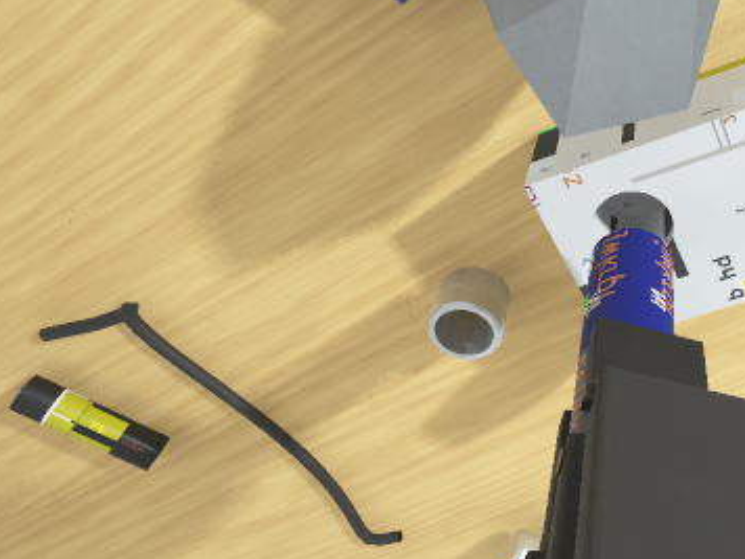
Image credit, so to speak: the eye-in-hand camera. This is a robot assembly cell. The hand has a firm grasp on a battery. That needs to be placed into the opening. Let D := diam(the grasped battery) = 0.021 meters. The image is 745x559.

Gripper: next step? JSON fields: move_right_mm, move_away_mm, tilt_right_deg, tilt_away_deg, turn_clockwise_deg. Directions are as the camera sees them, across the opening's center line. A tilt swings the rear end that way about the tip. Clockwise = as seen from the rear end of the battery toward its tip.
{"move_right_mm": -0.2, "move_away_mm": -0.5, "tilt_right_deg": 0, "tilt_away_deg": 0, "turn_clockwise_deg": 0}
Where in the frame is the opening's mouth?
(632,227)
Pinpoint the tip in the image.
(631,261)
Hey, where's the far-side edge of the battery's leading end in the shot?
(630,294)
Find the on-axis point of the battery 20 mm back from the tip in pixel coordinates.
(629,309)
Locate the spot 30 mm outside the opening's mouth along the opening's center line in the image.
(629,293)
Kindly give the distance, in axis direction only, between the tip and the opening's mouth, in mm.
16 mm
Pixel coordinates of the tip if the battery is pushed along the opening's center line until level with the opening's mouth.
(633,228)
